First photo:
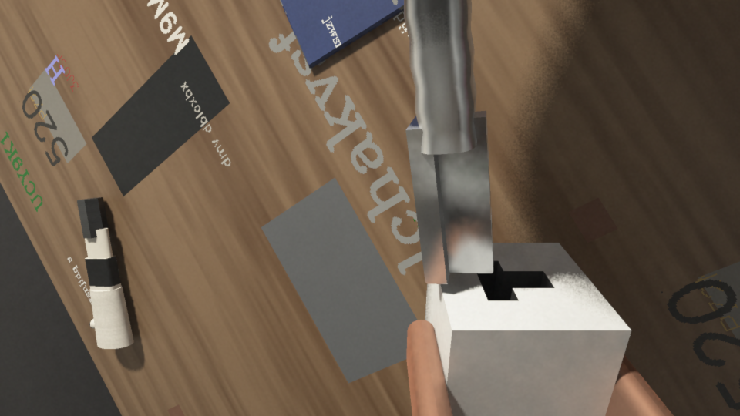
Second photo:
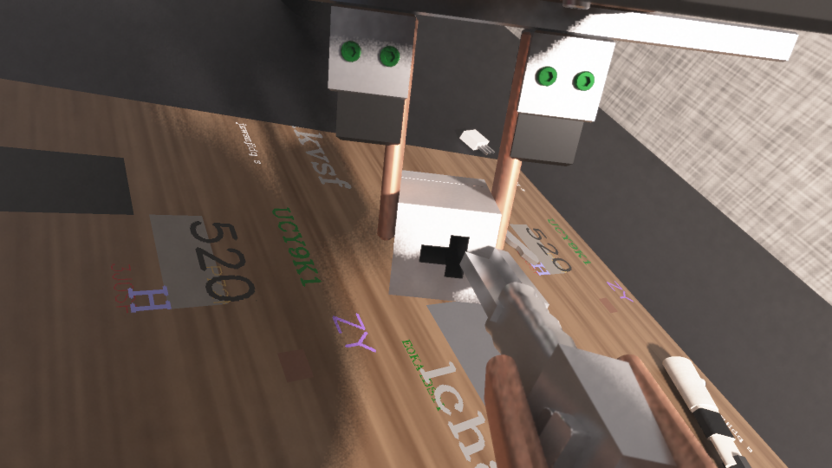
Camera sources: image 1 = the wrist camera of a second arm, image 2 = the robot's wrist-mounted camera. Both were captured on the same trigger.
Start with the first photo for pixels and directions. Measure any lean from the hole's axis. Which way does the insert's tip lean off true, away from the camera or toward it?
Away
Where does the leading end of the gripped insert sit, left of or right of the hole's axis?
Left
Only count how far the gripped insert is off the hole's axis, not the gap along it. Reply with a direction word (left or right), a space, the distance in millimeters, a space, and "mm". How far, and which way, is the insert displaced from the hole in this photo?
left 7.9 mm
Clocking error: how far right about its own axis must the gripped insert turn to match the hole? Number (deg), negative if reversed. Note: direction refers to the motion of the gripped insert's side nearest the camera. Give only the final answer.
16
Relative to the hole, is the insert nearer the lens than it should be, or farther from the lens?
Nearer
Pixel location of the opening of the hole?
[514, 279]
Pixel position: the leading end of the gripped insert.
[461, 267]
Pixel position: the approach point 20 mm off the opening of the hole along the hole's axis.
[534, 154]
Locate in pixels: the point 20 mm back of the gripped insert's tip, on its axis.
[450, 139]
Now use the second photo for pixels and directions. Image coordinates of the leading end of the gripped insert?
[480, 263]
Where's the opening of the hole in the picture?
[443, 255]
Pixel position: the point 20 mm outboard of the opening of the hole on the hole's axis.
[448, 300]
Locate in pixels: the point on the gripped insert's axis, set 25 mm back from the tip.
[519, 325]
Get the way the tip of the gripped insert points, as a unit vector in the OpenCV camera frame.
[-0.16, -0.37, 0.92]
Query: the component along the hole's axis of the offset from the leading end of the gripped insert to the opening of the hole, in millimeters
2.3
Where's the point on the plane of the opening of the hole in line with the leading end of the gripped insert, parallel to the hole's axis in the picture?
[479, 258]
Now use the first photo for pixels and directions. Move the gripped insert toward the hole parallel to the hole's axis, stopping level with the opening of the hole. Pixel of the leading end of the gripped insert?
[460, 280]
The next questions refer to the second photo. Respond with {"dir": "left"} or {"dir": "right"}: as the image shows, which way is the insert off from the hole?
{"dir": "right"}
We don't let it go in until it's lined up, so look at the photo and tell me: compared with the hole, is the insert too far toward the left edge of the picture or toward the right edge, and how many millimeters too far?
Toward the right edge, 7.9 mm
